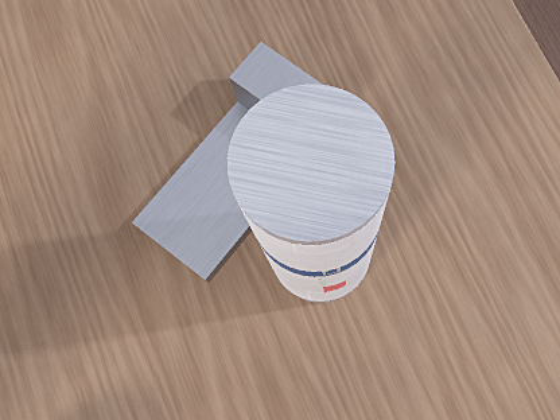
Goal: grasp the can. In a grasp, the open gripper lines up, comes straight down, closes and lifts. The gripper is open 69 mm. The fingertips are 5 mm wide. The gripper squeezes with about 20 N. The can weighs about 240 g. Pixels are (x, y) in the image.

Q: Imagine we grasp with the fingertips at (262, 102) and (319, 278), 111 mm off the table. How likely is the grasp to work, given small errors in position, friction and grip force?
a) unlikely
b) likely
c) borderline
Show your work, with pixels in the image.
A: Way in: clear.
The fingers overlap it by 23 mm from their tips.
Width at the pads: 50 mm
Once gripped, the pads press on it about 15° from head-on.
Weight: about 240 g
Center of mass: (317, 219), 8 mm horizontally from the middle of where it's gripped
The pads can hold that.
Answer: b
